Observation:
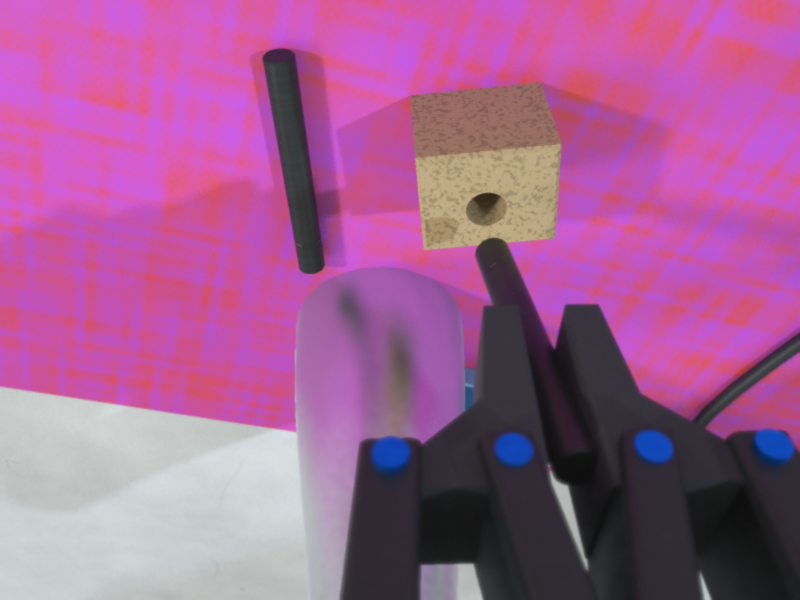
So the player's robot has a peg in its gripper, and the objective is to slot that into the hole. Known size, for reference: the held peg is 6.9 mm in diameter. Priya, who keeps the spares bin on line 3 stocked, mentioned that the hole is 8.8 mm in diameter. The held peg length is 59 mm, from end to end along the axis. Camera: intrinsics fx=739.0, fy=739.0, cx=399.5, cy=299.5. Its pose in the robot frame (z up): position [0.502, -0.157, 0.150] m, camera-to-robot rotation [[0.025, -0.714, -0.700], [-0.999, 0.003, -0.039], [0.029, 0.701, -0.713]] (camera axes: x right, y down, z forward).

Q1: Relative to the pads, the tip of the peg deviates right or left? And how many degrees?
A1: 3 degrees left
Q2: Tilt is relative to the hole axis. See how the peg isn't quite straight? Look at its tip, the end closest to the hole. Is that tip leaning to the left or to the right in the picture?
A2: Left
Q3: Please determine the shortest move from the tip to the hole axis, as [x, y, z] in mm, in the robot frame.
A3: [0.4, -0.4, 0.0]
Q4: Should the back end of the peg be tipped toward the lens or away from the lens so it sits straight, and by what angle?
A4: Away from the lens, 11°
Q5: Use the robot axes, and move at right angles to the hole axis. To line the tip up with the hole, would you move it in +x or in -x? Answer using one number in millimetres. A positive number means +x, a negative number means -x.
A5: 0.4
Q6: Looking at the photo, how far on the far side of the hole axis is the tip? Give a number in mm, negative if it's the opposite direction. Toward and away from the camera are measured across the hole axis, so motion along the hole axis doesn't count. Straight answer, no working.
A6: 0.3
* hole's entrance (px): (486, 209)
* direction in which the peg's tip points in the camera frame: [-0.09, -0.54, 0.84]
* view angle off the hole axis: 38 degrees
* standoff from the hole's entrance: 13.3 mm
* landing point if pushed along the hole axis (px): (484, 211)
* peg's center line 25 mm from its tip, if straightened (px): (508, 345)
